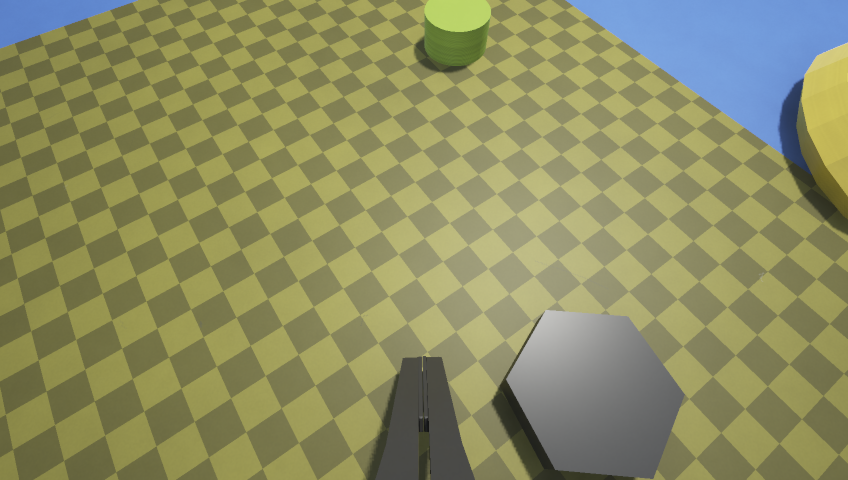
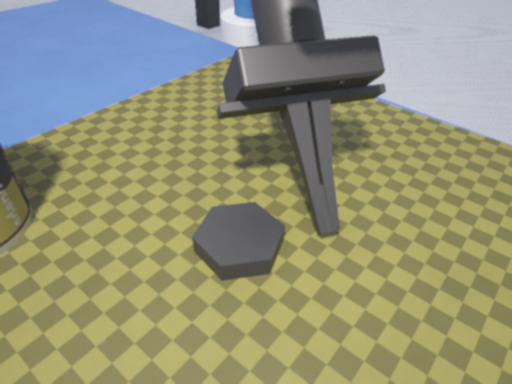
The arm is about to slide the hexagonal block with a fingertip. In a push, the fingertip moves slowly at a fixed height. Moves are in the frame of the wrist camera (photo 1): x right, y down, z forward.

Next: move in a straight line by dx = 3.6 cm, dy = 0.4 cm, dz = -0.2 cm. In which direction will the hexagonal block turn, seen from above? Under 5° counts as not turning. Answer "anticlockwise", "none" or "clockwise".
none
